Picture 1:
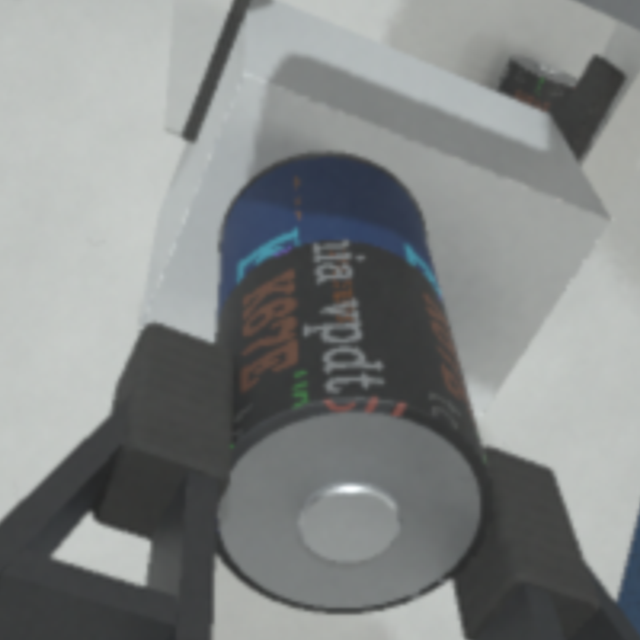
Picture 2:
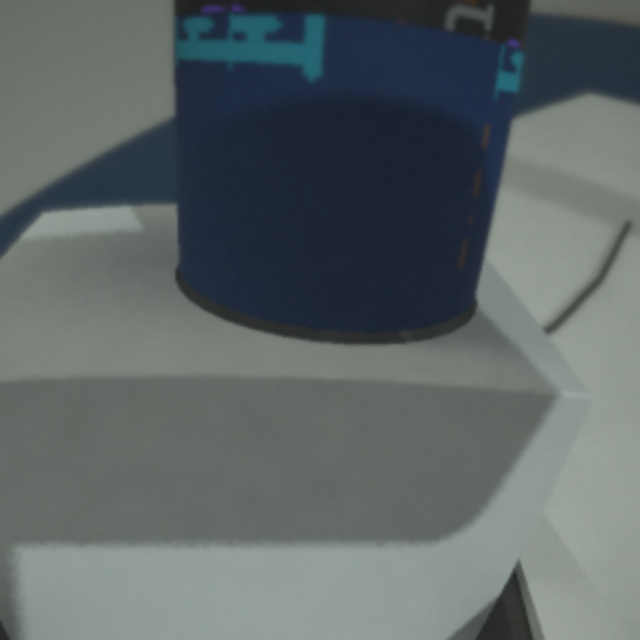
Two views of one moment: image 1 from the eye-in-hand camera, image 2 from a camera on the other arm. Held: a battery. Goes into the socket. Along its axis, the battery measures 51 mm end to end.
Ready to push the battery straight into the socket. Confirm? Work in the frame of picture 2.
Yes. It's lined up and straight, so slide it straight in.
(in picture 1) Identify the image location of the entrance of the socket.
(322, 249)
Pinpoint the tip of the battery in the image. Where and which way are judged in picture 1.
(322, 251)
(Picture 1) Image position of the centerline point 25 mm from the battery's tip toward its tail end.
(333, 360)
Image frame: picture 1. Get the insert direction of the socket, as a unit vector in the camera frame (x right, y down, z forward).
[0.00, -0.58, 0.82]
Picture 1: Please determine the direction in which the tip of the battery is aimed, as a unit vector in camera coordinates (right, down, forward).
[0.00, -0.58, 0.82]
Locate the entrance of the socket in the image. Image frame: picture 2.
(328, 271)
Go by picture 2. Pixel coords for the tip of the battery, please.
(328, 266)
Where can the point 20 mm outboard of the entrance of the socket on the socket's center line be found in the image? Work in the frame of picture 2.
(347, 47)
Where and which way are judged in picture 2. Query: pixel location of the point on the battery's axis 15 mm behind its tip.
(343, 100)
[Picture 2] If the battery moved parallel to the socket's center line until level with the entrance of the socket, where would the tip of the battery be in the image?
(328, 271)
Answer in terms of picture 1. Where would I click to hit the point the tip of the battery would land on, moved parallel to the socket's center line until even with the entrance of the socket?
(322, 249)
